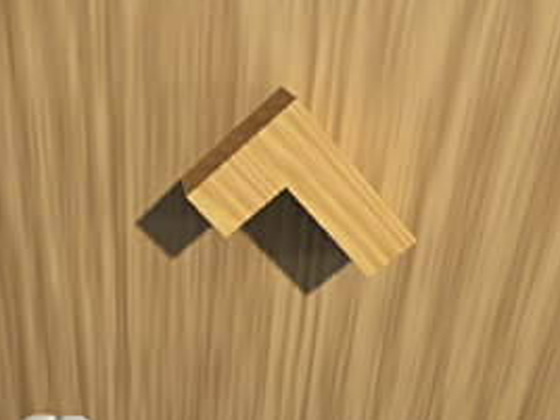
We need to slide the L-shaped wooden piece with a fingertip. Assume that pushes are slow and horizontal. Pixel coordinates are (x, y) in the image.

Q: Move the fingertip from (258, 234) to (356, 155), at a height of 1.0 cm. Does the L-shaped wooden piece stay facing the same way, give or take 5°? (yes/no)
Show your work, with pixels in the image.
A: In the image, it goes mostly right.
The center of mass is at (299, 183).
The push's line passes below the center of mass.
Pushing right, below the center of mass, turns it counterclockwise.
Answer: no
